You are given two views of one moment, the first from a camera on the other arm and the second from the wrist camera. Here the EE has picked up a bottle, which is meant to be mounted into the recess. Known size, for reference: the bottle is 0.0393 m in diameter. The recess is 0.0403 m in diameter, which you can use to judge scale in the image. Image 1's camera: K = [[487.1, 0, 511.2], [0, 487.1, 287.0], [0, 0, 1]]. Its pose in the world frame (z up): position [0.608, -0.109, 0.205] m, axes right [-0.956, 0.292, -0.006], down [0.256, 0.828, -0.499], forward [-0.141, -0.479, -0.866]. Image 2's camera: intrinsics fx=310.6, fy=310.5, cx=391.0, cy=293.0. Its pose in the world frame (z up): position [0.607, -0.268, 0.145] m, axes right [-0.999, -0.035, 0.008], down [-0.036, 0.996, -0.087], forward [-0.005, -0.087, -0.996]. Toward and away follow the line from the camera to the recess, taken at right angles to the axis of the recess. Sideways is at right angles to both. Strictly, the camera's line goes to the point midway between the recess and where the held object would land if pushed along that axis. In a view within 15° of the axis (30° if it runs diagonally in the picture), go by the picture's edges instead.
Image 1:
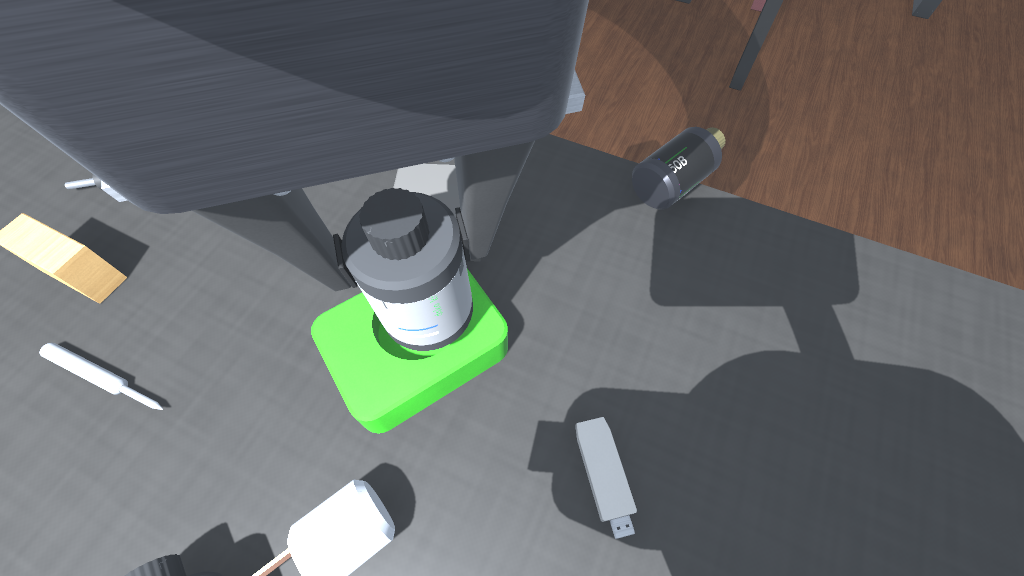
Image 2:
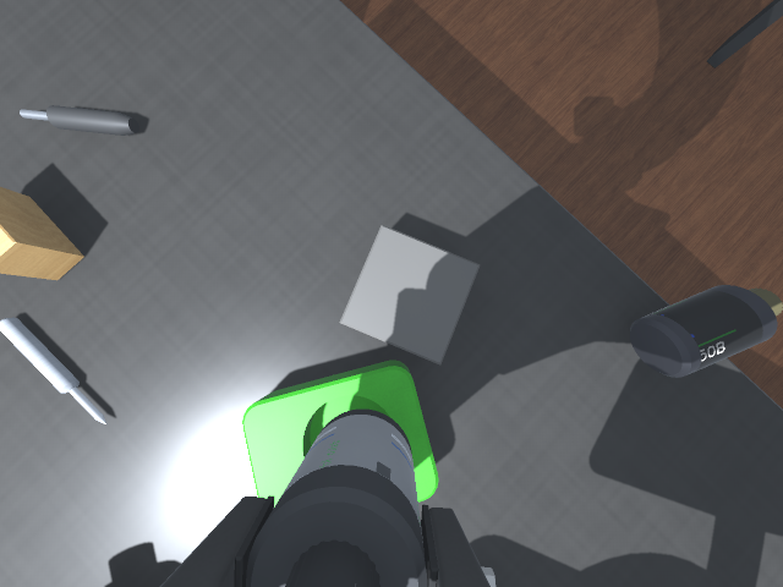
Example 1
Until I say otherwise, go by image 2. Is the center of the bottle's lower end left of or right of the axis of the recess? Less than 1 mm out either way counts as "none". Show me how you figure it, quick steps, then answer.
Leading end at (362, 457), recess at (350, 444)
Gap along the axis ≈ 7.8 mm
Pushed straight in, it lands at (364, 449)
Its miss has a component of 14.9 px right
Scale that way ≈ 2.37 px/mm
Offset = 14.9 / 2.37 = 6.3 mm
=> Right
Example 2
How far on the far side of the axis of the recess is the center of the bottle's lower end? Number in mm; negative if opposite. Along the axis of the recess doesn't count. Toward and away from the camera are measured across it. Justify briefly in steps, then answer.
Image 2: leading end at (362, 457), recess at (350, 444)
Image 1: leading end at (428, 310), recess at (417, 318)
Let g be the gap along the axis, d the offset away from image 2's camera, and s the offset to the right in image 2
s ≈ 6.3 mm
In image 2 it looks 3.2 mm out along the axis: 0.37 g + 0.93 d - 0.05 s = 3.2
In image 1 it looks 1.4 mm out along the axis: 0.48 g - 0.83 d - 0.29 s = 1.4
Solving: g = 7.9 mm, d = 0.7 mm
=> 0.7
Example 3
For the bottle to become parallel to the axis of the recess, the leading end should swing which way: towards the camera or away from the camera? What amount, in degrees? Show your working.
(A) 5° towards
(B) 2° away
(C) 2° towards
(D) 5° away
Leading end at (362, 457)
50 mm back along its center line: (341, 557)
If it were straight, that would be at (344, 550)
The difference has a component of 7.8 px away from the camera
At about 4.52 px/mm, that's 7.8 / 4.52 = 1.7 mm
Its tail end leans asin(1.7 / 50) = 2° that way, so its leading end points towards the camera
=> B
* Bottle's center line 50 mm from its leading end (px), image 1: (404, 248)
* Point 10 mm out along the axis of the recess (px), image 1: (413, 307)
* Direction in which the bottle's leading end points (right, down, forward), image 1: [0.01, 0.47, 0.88]
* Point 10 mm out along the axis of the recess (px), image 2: (347, 454)
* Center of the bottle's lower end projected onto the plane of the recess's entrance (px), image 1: (431, 318)
